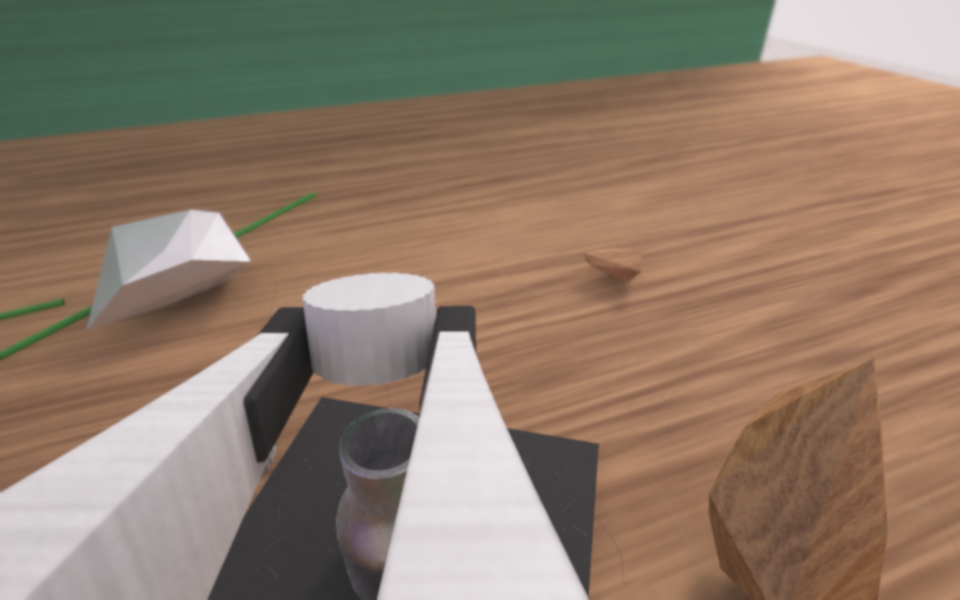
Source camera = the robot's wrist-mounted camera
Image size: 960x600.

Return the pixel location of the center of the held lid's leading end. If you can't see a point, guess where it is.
[376, 357]
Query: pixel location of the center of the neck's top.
[383, 440]
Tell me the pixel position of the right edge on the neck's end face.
[427, 430]
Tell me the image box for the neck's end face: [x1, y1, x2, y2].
[338, 407, 428, 477]
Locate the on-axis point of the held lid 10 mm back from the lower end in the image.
[371, 310]
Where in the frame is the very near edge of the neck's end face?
[389, 476]
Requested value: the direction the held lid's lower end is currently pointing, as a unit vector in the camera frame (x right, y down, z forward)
[0.03, 0.95, 0.30]
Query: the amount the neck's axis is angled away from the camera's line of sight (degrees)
41
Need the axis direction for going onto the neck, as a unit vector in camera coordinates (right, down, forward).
[0.01, 0.82, 0.57]
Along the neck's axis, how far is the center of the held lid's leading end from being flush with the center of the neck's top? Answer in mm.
12.5 mm
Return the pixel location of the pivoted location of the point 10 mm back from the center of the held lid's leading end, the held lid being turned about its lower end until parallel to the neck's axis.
[369, 318]
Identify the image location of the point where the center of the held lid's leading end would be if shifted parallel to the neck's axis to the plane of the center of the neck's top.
[383, 401]
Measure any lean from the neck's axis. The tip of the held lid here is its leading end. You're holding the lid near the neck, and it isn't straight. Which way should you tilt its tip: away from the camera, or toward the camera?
away
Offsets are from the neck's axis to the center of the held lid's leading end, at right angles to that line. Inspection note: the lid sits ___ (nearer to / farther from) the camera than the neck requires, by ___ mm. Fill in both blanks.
Farther from, 10.6 mm
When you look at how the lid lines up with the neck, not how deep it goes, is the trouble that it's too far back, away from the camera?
Yes
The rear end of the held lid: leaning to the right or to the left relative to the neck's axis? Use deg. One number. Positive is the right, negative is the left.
4
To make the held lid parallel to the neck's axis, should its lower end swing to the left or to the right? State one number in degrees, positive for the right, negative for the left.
4
